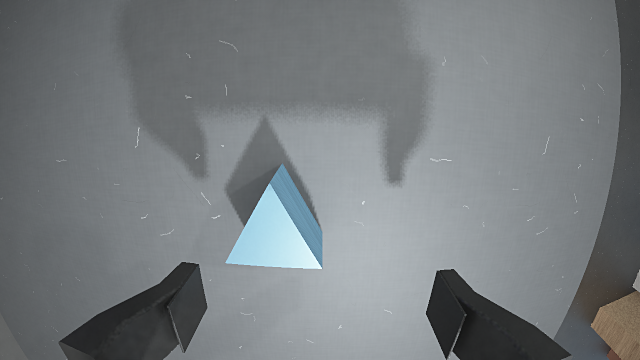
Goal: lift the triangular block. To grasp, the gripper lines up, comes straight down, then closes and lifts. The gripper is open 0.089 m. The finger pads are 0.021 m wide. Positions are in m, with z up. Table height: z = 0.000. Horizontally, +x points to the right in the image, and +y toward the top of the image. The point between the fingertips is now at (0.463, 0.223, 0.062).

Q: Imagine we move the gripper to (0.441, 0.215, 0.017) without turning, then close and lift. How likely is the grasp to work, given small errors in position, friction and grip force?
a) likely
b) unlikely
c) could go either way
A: a

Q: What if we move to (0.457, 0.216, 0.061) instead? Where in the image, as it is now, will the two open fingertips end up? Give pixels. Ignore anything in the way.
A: (194, 297) and (414, 305)

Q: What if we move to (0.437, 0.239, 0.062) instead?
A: (139, 244) and (369, 260)
